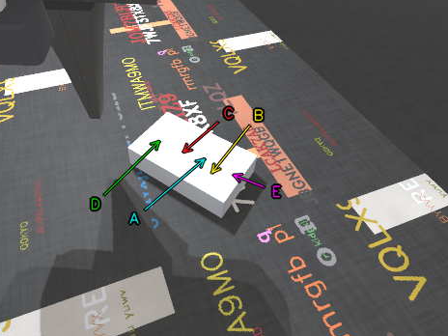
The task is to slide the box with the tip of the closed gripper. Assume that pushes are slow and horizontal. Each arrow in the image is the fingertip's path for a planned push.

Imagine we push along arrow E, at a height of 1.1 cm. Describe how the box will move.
It slides along with almost no turn.
